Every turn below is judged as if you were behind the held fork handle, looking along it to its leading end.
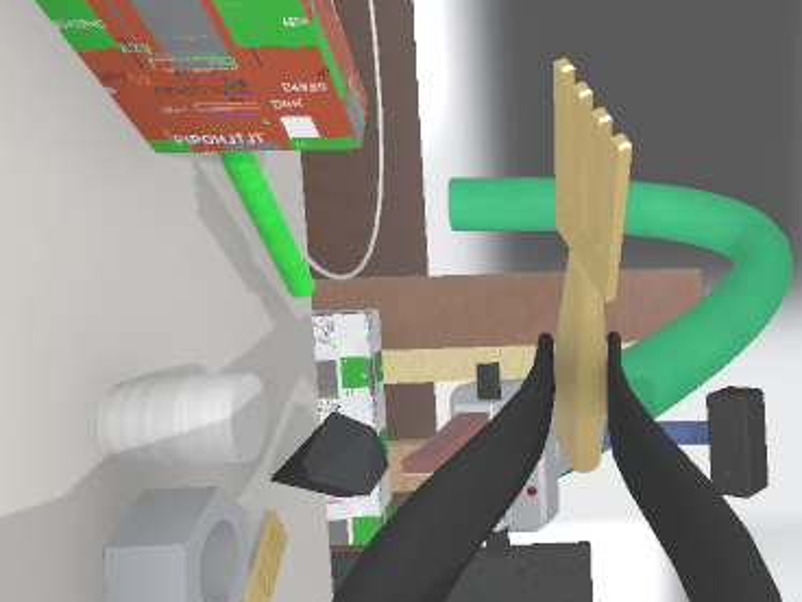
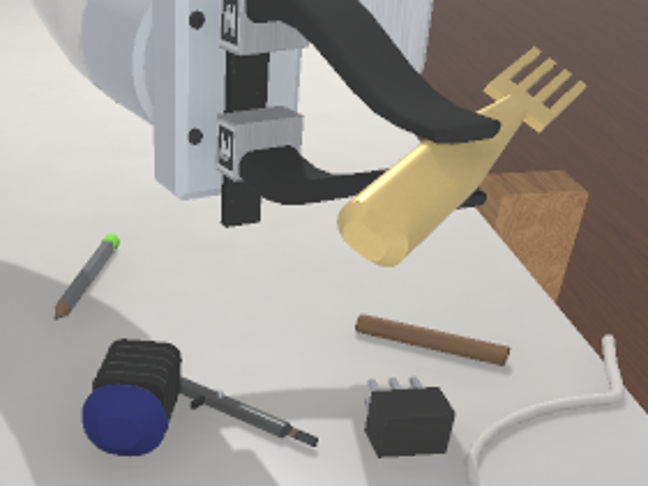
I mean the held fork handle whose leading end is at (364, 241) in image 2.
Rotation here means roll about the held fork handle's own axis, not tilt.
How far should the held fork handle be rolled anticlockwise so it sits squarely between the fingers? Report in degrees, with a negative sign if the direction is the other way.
-29
